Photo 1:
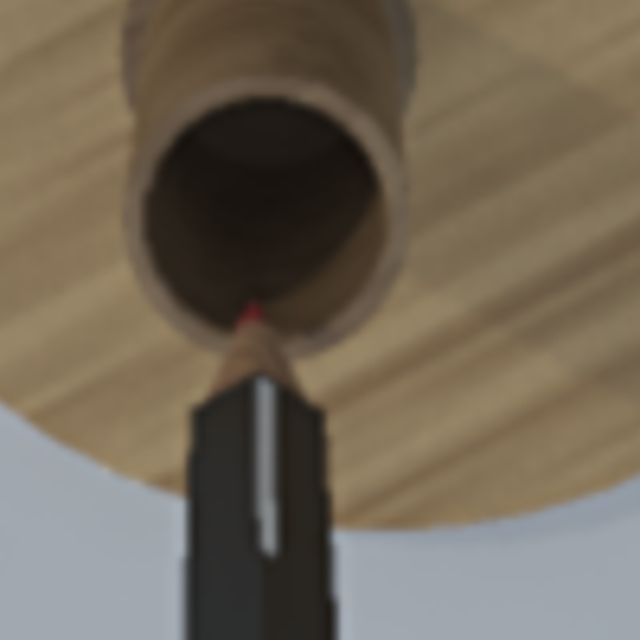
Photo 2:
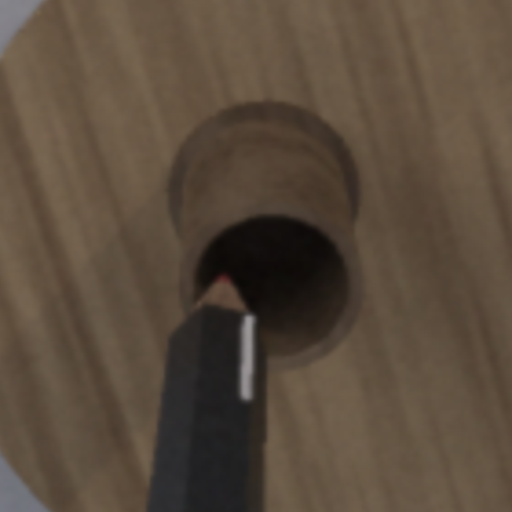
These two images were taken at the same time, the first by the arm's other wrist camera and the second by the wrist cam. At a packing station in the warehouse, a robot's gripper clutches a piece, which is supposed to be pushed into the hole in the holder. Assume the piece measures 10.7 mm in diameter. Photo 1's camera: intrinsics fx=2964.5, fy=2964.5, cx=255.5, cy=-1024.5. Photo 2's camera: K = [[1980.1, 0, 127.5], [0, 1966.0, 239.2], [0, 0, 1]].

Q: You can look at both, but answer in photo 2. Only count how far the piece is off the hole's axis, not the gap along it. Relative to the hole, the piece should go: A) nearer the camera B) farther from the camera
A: B

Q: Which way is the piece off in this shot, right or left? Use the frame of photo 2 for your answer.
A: It's off to the left.

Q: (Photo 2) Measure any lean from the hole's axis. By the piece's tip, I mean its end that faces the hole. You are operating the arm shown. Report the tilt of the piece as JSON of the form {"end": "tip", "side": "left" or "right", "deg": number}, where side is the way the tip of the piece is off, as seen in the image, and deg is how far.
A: {"end": "tip", "side": "right", "deg": 2}
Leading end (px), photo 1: (254, 311)
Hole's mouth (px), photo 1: (266, 219)
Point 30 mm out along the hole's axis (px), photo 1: (264, 416)
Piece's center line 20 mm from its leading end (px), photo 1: (256, 457)
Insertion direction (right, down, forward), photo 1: [0.01, 0.00, 1.00]
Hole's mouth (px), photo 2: (271, 289)
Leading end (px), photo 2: (223, 279)
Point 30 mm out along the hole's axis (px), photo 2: (280, 399)
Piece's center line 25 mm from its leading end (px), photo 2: (216, 370)
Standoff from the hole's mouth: 2.1 mm
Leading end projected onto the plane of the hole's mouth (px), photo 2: (223, 272)
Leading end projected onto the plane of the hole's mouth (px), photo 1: (255, 298)
